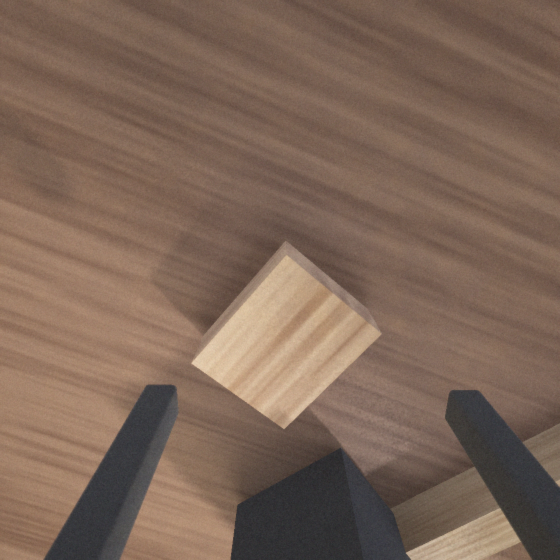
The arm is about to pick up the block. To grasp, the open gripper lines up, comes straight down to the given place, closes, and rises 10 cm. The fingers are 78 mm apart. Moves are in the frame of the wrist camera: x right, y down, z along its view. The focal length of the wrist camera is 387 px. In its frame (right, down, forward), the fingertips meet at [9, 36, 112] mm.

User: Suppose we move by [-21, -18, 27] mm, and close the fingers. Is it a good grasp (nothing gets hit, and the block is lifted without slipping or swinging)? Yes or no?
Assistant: No

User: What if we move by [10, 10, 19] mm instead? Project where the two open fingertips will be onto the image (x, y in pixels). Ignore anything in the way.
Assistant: [220, 413] and [450, 417]

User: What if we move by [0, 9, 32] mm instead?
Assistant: [200, 396] and [409, 400]

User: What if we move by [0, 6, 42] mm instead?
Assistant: [205, 383] and [401, 386]
